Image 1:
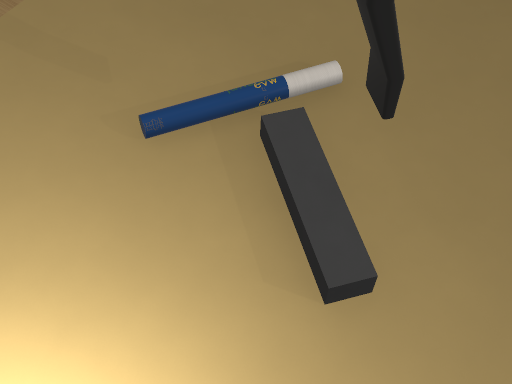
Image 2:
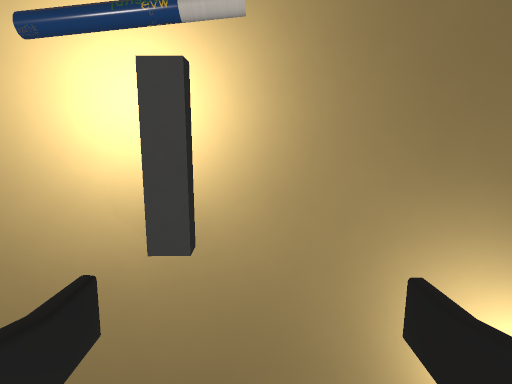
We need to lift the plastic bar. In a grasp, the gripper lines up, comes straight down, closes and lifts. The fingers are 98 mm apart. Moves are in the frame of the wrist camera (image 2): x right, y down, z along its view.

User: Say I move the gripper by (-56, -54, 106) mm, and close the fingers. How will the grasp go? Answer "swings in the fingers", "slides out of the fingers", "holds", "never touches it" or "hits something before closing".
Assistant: never touches it

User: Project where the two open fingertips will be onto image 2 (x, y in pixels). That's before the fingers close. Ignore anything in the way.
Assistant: (87, 165) and (243, 166)

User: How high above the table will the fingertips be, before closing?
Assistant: 22 mm
